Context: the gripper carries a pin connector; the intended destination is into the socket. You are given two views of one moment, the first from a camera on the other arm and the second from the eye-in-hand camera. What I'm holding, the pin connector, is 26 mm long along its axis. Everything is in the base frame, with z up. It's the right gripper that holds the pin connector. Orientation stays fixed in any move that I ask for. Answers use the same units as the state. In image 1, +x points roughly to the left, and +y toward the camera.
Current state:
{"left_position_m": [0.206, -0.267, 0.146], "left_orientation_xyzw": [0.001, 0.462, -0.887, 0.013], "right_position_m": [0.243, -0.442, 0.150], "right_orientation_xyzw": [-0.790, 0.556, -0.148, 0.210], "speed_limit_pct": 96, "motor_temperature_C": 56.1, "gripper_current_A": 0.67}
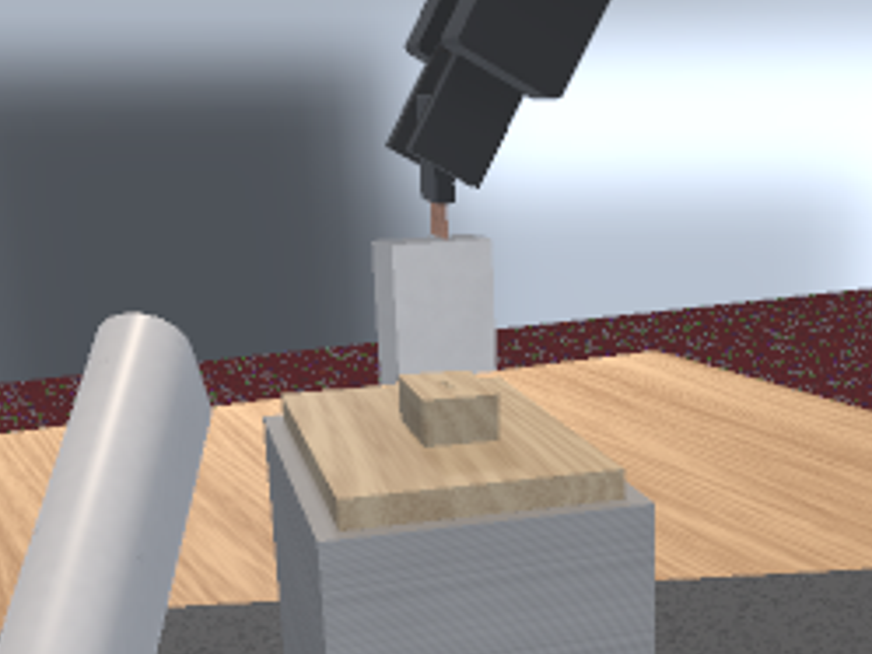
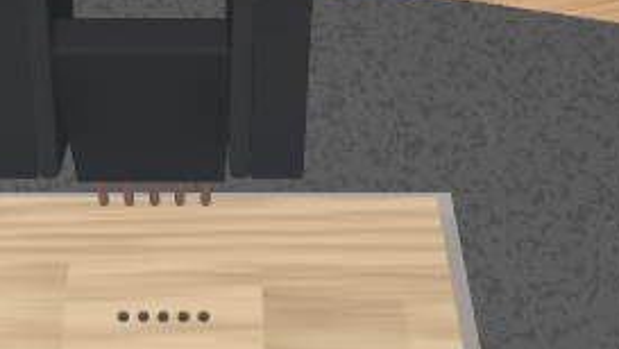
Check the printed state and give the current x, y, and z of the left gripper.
[0.206, -0.267, 0.146]
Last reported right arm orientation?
[-0.790, 0.556, -0.148, 0.210]
